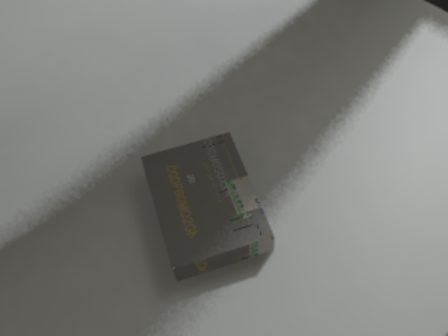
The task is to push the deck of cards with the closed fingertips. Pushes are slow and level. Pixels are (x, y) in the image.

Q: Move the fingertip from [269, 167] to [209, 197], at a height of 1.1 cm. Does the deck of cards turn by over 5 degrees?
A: No.

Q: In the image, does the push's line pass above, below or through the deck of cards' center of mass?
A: Through it

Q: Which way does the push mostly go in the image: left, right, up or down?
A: left
